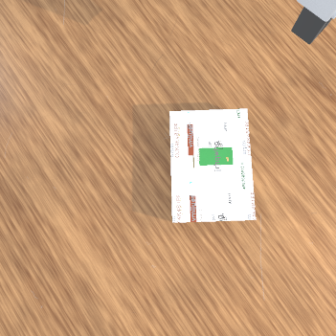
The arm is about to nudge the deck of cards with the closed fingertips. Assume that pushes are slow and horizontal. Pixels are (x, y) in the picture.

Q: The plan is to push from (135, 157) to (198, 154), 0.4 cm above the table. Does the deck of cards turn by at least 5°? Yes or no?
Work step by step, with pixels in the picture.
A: In the picture, it goes mostly right.
The center of mass is at (210, 165).
The push's line passes above the center of mass.
Pushing right, above the center of mass, turns it clockwise.
Answer: Yes
